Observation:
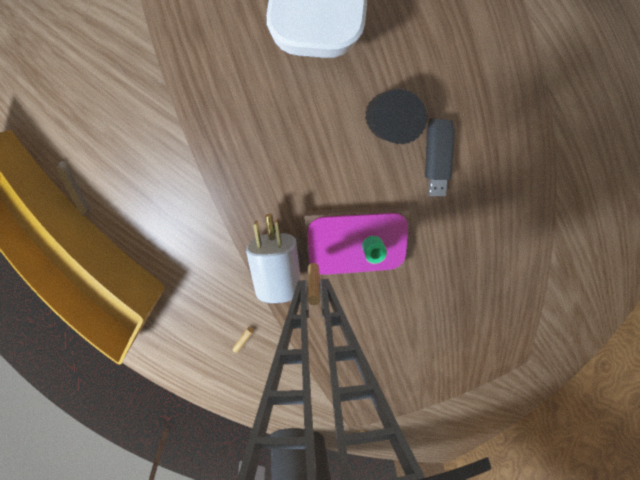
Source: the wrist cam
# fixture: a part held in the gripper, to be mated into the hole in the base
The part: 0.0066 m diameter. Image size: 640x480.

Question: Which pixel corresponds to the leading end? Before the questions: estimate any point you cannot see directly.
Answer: [313, 267]

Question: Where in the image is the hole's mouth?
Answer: [376, 254]

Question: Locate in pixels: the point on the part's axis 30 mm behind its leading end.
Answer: [313, 296]

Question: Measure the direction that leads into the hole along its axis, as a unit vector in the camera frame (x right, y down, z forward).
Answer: [-0.05, -0.41, 0.91]

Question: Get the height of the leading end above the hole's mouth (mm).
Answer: 0.2 mm

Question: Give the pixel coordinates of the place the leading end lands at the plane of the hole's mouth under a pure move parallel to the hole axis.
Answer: [313, 267]

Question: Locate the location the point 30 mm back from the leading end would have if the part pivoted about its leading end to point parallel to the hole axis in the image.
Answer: [314, 296]

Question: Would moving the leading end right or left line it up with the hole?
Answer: Right

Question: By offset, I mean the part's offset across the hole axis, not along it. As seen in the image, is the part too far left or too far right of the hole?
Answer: Too far left

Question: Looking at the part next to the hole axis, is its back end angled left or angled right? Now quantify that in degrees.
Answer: Left, 1 degree
